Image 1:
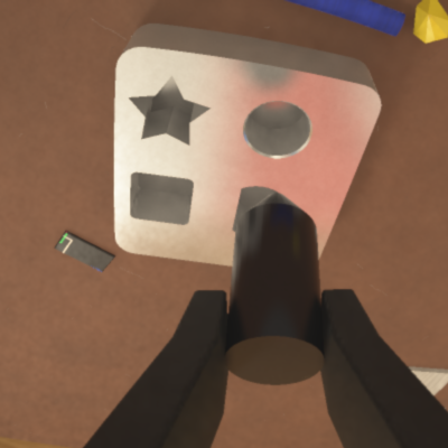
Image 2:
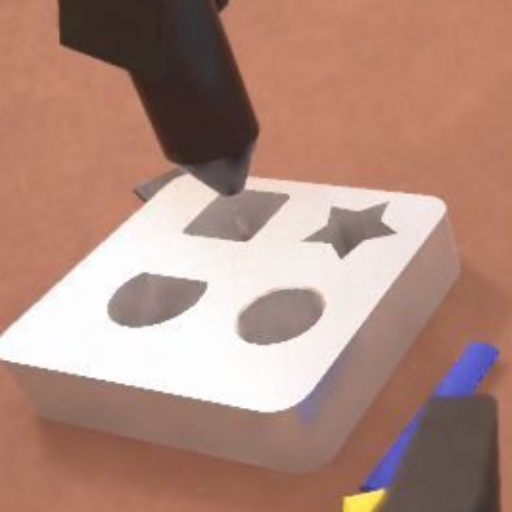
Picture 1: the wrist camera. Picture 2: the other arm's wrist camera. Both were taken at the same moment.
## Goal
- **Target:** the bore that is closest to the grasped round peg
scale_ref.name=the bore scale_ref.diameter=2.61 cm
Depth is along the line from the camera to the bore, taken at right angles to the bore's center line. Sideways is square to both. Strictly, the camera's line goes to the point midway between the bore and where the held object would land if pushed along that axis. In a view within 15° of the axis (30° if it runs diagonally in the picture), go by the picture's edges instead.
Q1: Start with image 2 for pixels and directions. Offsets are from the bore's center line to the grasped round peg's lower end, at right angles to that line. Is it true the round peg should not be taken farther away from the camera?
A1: Yes
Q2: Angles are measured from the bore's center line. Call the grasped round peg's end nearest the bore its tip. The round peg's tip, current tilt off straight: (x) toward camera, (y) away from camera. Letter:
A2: x
